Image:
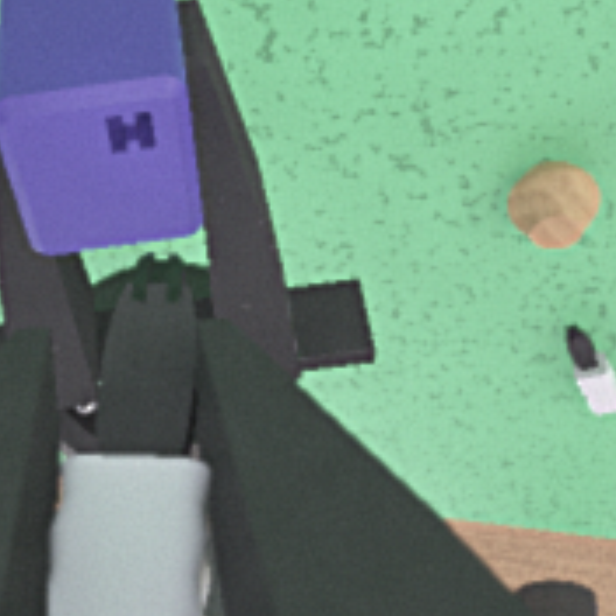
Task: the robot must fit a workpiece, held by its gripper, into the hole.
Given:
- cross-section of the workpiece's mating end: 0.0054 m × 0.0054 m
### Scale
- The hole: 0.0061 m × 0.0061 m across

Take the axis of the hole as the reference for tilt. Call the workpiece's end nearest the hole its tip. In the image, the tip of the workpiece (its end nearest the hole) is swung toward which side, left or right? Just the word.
right
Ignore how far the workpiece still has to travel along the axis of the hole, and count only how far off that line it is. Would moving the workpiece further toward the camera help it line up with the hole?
No
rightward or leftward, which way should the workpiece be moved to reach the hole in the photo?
leftward
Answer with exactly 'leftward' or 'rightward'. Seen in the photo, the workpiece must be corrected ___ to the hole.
leftward
